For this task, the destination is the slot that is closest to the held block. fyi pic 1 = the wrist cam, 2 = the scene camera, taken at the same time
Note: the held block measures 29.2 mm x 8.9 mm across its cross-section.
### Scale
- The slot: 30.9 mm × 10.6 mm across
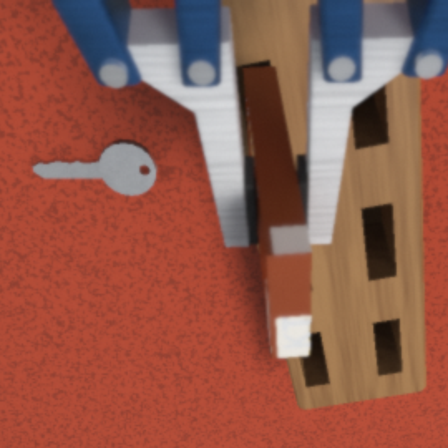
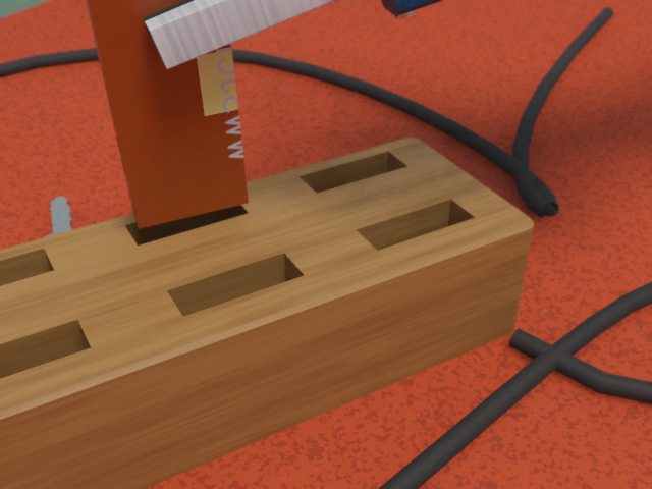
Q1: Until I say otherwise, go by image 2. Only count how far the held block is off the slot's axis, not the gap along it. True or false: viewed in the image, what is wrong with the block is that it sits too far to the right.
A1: True
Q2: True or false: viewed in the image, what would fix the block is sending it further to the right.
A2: False
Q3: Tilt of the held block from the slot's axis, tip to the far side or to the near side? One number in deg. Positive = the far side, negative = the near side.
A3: 3
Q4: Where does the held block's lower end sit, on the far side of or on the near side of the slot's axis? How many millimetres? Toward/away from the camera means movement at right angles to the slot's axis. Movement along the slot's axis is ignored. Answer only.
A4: far side, 0.4 mm
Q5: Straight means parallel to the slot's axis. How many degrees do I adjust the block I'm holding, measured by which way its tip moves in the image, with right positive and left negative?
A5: -2°
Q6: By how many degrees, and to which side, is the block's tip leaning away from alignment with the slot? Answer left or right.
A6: 2 degrees, right
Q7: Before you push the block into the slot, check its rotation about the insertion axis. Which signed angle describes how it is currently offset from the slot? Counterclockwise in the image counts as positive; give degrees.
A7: -9°
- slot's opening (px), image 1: [262, 117]
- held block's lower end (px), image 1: [261, 118]
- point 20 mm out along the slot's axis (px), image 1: [264, 149]
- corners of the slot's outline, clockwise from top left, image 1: [232, 67], [269, 59], [289, 162], [255, 168]
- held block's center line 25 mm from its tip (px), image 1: [268, 164]
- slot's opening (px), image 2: [187, 219]
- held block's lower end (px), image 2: [190, 206]
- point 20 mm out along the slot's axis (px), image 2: [179, 152]
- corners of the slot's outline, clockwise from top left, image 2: [124, 225], [232, 195], [248, 213], [137, 245]
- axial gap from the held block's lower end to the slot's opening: 3.5 mm
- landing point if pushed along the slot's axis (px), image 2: [192, 217]
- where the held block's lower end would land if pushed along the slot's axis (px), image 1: [261, 113]
